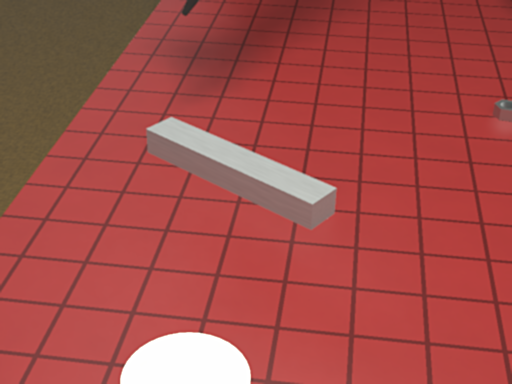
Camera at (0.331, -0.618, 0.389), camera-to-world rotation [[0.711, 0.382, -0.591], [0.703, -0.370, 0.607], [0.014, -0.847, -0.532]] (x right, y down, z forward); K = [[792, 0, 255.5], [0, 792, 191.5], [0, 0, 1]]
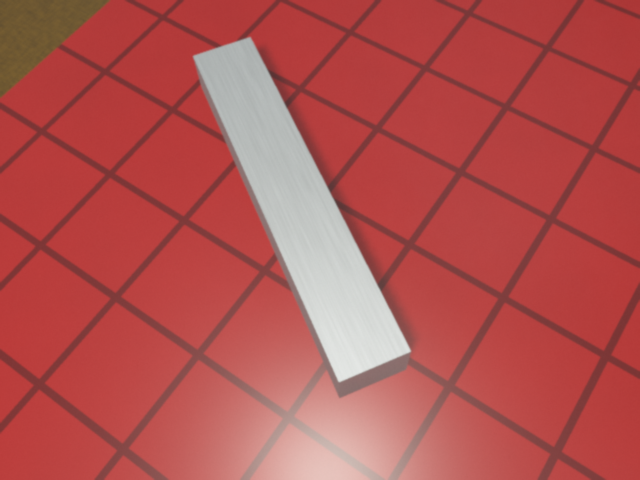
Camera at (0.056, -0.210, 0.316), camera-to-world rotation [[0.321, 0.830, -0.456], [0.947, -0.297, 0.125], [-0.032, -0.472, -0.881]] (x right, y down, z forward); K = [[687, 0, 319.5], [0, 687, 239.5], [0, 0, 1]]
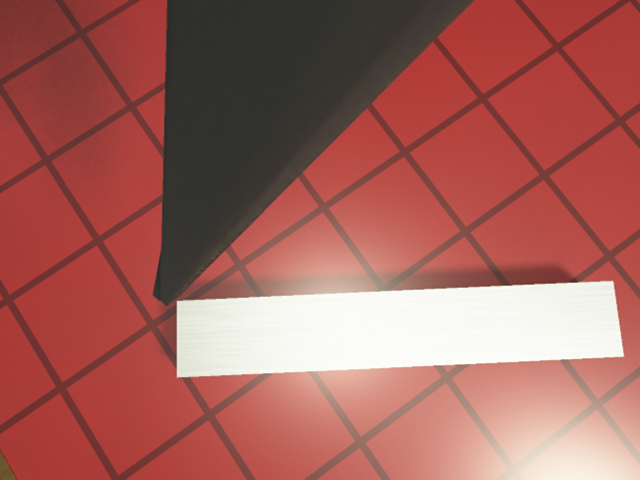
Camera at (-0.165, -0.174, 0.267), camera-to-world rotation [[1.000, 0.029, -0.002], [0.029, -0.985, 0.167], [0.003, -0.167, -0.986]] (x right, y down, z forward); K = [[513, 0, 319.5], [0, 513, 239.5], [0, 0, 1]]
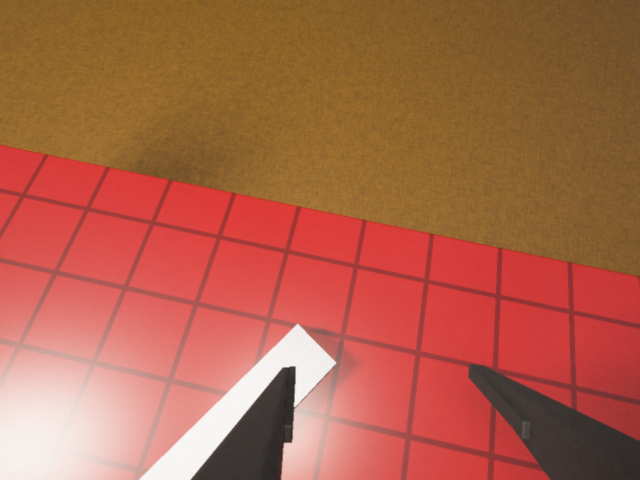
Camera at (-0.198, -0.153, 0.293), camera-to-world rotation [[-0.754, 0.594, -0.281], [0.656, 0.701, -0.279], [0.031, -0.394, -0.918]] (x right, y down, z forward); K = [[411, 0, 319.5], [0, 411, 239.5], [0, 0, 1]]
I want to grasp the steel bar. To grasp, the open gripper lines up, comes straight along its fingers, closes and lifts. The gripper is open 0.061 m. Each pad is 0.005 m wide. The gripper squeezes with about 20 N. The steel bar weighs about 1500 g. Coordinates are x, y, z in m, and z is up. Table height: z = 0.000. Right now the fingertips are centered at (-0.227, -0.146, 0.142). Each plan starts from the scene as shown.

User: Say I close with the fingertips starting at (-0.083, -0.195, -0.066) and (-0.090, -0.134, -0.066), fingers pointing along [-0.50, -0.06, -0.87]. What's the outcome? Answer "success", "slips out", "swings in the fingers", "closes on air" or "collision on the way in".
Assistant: collision on the way in

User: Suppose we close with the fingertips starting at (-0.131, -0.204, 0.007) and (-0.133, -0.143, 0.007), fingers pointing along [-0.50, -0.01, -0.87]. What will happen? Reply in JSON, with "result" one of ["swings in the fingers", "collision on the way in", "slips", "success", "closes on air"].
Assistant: {"result": "success"}

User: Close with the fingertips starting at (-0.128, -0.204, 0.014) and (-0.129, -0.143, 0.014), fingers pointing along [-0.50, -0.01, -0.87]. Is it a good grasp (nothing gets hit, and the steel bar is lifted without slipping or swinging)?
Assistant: Yes.
